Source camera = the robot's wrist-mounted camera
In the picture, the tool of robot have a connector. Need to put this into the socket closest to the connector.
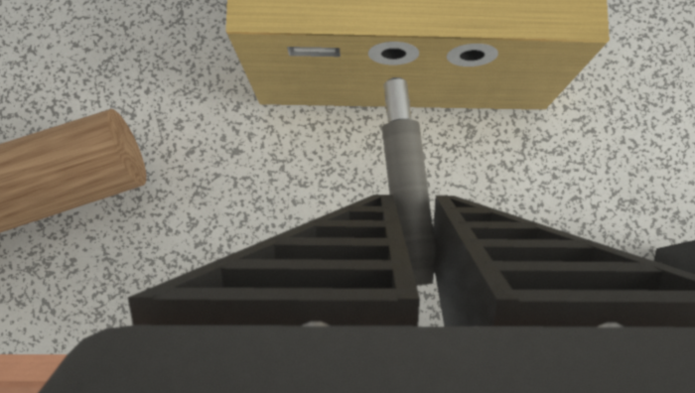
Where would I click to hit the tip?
(394, 80)
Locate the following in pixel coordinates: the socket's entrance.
(393, 53)
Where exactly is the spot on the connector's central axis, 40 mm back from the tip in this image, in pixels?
(416, 251)
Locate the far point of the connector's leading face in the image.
(394, 83)
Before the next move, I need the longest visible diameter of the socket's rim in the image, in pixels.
26 px
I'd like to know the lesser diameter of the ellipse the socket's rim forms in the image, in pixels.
12 px
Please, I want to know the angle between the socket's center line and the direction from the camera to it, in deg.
64°
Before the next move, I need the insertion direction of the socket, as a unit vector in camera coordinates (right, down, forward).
[0.00, -0.99, 0.15]
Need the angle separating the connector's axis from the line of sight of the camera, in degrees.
67°
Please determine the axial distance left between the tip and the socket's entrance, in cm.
0.75 cm
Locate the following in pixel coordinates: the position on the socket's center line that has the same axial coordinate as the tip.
(393, 83)
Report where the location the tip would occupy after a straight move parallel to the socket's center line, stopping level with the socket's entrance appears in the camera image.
(394, 50)
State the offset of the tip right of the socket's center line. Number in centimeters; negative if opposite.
0.03
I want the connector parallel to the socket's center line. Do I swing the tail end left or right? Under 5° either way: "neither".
left
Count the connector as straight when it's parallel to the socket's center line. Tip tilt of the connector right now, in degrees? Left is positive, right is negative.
+7°
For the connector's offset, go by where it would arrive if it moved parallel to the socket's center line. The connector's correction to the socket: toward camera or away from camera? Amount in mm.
Away from camera, 1.9 mm.
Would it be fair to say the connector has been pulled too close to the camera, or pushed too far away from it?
pulled
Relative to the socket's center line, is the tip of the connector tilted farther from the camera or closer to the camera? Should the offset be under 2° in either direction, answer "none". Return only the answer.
none
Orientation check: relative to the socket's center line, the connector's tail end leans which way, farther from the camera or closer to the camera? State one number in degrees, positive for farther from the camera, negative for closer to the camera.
0
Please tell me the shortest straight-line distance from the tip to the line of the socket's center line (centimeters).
0.19 cm
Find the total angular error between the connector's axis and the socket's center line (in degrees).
7°
